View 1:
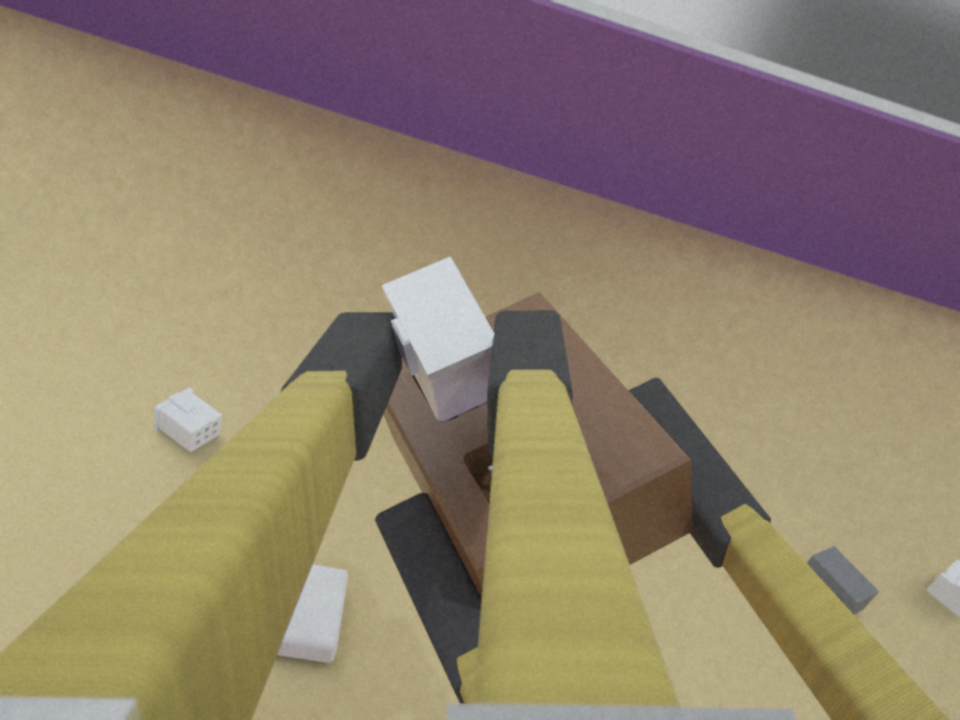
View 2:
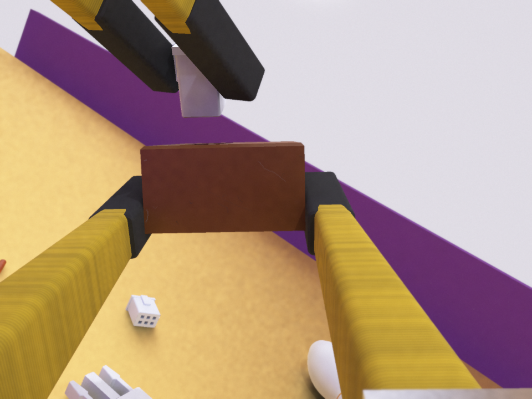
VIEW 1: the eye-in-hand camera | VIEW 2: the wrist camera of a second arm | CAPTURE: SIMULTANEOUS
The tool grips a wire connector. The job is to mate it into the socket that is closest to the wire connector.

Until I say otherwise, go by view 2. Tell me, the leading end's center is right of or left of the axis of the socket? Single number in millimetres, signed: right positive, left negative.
-2.4

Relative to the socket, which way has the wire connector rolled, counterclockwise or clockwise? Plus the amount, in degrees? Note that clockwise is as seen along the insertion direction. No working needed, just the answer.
1° clockwise

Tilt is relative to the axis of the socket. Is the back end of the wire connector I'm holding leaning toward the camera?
Yes.

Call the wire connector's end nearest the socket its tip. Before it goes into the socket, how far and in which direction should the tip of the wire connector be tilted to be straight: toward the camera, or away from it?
19° toward the camera

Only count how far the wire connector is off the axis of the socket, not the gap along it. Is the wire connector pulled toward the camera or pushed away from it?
pulled

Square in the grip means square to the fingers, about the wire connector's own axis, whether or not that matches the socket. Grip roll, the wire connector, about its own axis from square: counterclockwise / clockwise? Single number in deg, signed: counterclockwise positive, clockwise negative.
+27

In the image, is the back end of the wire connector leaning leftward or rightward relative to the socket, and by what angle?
Leftward, 3°

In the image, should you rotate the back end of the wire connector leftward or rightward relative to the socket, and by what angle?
Rightward, 3°

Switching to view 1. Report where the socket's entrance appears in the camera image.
[452, 383]

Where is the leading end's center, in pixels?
[449, 372]

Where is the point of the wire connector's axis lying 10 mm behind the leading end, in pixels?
[444, 343]

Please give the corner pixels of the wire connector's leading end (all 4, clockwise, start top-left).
[401, 349], [459, 324], [499, 396], [439, 424]

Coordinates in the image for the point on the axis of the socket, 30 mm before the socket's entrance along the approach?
[412, 253]

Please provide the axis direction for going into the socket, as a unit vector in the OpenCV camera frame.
[0.19, 0.71, 0.68]

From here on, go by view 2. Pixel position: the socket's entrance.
[214, 143]

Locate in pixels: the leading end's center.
[205, 109]

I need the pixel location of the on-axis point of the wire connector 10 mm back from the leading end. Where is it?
[201, 74]

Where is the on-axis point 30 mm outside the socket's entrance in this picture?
[210, 42]

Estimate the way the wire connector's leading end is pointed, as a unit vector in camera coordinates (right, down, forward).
[0.04, 0.89, 0.45]

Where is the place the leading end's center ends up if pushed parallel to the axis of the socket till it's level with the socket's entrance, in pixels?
[206, 143]

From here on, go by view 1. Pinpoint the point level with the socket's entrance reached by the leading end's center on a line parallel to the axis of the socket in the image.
[461, 411]
